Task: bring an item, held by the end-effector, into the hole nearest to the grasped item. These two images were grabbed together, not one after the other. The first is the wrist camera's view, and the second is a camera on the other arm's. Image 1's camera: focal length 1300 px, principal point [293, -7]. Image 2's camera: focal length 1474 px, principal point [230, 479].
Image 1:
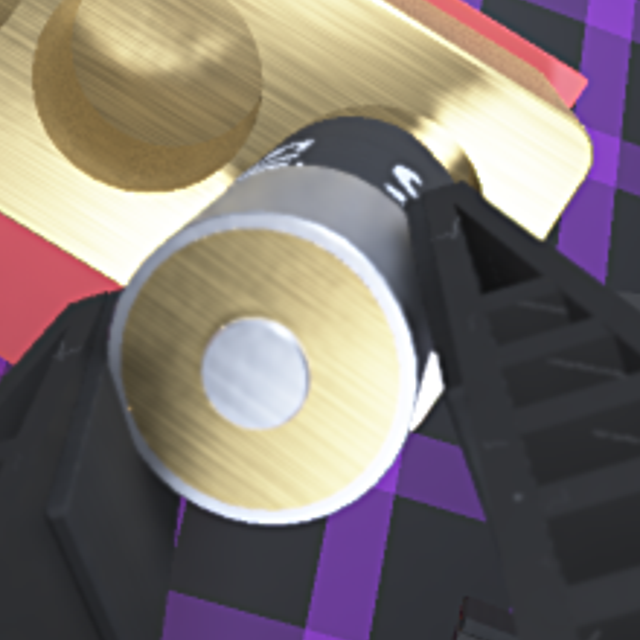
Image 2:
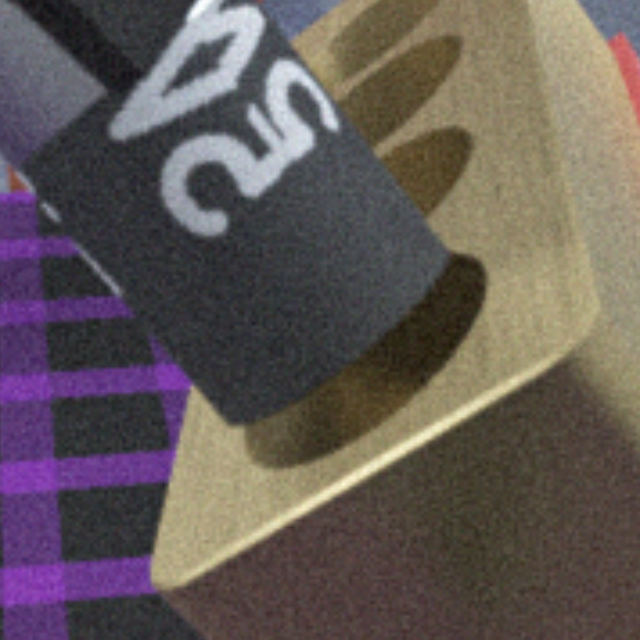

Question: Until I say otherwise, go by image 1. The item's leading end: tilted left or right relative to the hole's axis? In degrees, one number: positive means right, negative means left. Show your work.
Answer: Leading end at [354, 224]
50 mm back along its center line: [257, 370]
If it were straight, that would be at [359, 417]
The difference has a component of 99.5 px left
At about 12.38 px/mm, that's 99.5 / 12.38 = 8.0 mm
Its back end leans asin(8.0 / 50) = 9° that way, so its leading end points right
So: +9

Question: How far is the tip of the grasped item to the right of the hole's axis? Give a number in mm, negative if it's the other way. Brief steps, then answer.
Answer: Leading end at [354, 224], hole at [371, 217]
Gap along the axis ≈ 2.2 mm
Pushed straight in, it lands at [354, 218]
Its miss has a component of 17.1 px left
Scale that way ≈ 8.33 px/mm
Offset = 17.1 / 8.33 = 2.1 mm
So: -2.1

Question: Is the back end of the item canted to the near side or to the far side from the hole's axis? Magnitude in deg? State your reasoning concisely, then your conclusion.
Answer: Leading end at [354, 224]
50 mm back along its center line: [257, 370]
If it were straight, that would be at [359, 417]
The difference has a component of 45.2 px to the near side
At about 11.77 px/mm, that's 45.2 / 11.77 = 3.8 mm
Its back end leans asin(3.8 / 50) = 4° that way, so its leading end points to the far side
So: near side, 4°
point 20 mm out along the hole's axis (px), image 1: [375, 276]
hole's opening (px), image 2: [360, 358]
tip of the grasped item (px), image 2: [336, 338]
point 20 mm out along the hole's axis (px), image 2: [222, 197]
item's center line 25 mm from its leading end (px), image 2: [164, 123]
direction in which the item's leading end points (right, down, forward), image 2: [0.63, 0.74, 0.23]
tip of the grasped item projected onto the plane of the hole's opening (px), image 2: [351, 355]
